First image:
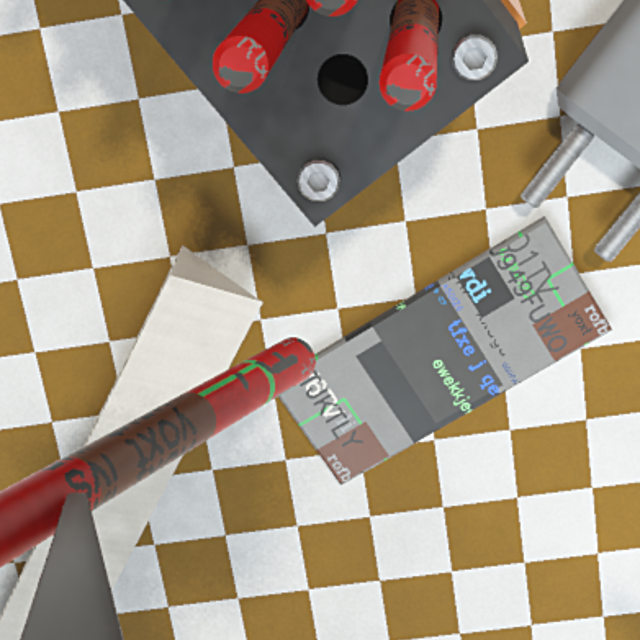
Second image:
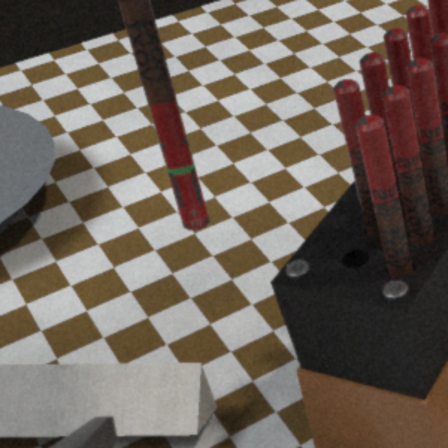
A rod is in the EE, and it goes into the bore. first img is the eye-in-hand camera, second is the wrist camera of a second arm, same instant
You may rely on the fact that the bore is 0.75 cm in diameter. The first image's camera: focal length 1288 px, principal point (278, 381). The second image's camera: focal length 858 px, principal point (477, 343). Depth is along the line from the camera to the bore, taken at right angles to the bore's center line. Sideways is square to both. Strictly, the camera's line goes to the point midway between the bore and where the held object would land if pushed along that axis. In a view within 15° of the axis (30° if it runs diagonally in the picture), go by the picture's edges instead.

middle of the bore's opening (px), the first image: (342, 79)
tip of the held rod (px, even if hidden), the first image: (297, 357)
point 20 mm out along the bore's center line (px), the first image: (331, 111)
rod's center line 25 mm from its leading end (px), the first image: (211, 407)
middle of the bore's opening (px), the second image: (355, 258)
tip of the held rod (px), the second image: (197, 227)
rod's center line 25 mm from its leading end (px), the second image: (168, 122)
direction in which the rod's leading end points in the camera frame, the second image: [0.13, 0.90, 0.42]
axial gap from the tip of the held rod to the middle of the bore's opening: 22.9 mm
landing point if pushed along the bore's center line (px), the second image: (227, 298)
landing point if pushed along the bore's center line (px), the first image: (313, 298)

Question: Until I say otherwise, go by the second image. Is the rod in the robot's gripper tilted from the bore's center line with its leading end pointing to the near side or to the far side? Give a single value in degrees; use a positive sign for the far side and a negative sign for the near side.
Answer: -20

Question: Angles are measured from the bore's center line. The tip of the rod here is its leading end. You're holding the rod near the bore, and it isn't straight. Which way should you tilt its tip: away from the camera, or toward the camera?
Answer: away

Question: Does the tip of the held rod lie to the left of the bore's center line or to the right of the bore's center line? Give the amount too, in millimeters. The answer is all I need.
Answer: 34.4 mm left

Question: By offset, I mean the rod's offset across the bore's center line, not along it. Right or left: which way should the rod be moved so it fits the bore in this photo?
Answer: right
